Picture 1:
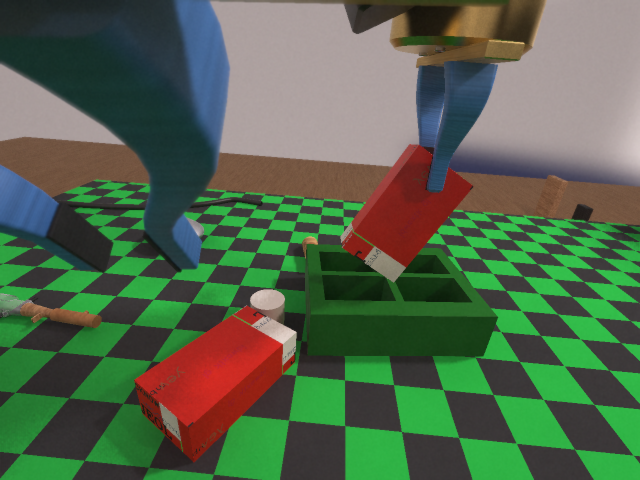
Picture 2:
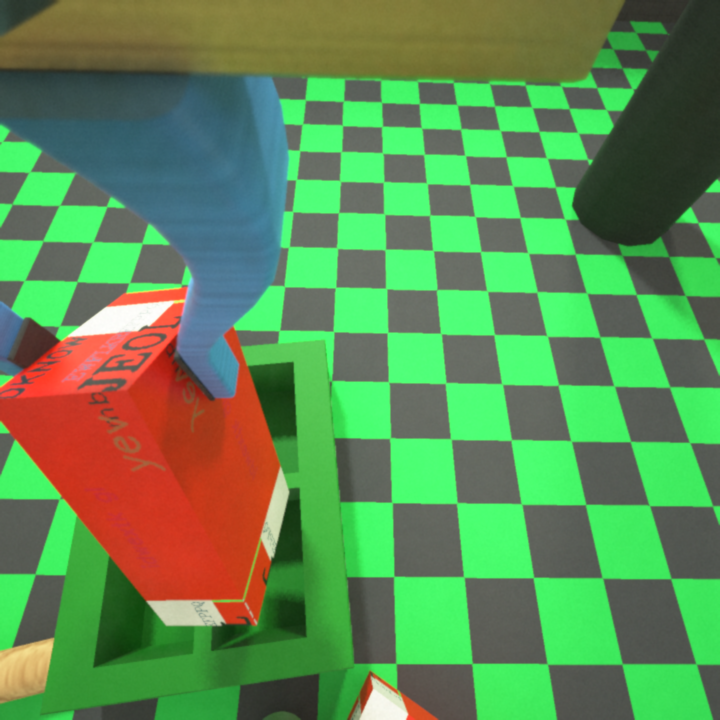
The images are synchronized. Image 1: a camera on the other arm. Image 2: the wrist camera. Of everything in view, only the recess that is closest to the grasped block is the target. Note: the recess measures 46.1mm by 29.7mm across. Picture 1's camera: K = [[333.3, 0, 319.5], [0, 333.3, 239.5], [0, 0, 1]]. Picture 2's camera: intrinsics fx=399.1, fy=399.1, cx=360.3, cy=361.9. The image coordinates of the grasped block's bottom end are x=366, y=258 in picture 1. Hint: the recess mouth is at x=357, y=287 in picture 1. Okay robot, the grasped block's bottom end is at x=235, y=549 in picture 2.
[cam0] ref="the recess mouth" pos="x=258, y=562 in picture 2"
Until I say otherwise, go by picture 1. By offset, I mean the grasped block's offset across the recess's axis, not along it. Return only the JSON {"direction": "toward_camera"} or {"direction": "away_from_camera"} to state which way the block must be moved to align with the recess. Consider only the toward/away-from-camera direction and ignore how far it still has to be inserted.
{"direction": "toward_camera"}
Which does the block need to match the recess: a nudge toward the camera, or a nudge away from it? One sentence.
It needs a nudge toward the camera.
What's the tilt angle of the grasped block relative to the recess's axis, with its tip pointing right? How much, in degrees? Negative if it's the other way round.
-29
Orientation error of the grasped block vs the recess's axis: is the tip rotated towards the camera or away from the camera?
Towards
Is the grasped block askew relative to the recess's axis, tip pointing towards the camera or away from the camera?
Towards
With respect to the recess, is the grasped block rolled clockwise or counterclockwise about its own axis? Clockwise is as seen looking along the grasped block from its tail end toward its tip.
Clockwise
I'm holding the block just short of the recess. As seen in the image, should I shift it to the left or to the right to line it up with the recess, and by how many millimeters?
To the left, 3.1 mm
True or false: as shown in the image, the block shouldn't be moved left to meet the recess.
False
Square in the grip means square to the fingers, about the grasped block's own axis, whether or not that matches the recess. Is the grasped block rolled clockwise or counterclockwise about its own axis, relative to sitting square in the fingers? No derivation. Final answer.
Clockwise
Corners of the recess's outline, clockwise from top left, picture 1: x=321, y=274, x=385, y=276, x=396, y=301, x=325, y=299
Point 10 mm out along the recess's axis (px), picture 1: x=359, y=274
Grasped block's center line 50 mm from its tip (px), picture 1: x=414, y=196
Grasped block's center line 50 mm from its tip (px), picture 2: x=172, y=422
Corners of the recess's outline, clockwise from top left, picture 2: x=216, y=496, x=299, y=487, x=306, y=637, x=210, y=651
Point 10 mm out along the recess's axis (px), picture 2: x=252, y=562
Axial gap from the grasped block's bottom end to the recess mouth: 20.9 mm
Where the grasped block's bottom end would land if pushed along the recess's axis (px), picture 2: x=251, y=551
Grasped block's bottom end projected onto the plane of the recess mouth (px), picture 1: x=362, y=285
